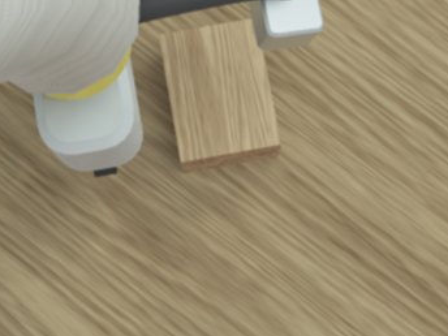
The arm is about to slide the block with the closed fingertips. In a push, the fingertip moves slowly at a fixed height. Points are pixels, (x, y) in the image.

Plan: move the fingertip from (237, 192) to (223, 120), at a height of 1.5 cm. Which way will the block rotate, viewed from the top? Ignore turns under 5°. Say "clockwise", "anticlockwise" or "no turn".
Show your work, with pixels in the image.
In the image, it goes mostly up.
The center of mass is at (219, 96).
The push's line passes through the center of mass.
Pushing up, through the center of mass, slides it with almost no turn.
Answer: no turn
